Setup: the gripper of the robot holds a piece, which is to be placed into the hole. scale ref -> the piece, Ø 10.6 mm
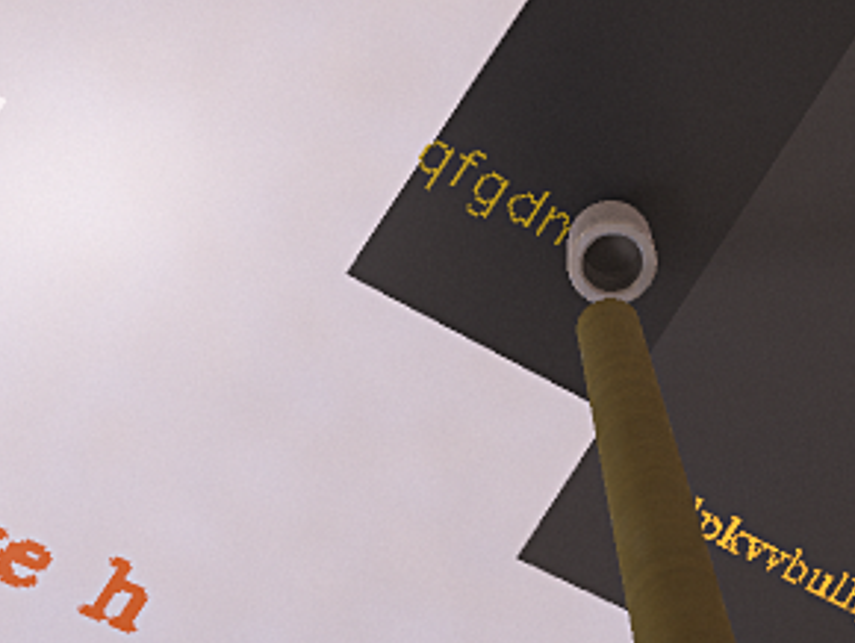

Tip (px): (608,326)
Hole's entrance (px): (612,264)
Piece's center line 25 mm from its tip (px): (626,401)
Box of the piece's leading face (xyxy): [576, 298, 638, 354]
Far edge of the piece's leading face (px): (610,353)
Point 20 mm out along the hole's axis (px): (617,296)
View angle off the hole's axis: 16°
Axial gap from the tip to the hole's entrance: 12.0 mm
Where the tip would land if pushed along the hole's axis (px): (606,305)
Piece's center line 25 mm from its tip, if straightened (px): (613,379)
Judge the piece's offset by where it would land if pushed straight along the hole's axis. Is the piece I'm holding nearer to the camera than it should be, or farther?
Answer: It's farther than it should be.
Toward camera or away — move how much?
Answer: 7.5 mm toward the camera.
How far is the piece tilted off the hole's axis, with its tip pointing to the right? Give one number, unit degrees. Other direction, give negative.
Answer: -3
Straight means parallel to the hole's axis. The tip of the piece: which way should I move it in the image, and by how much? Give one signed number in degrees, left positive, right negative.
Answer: -3°
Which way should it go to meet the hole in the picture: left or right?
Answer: Right
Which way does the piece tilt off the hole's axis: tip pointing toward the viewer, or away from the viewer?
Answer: Toward
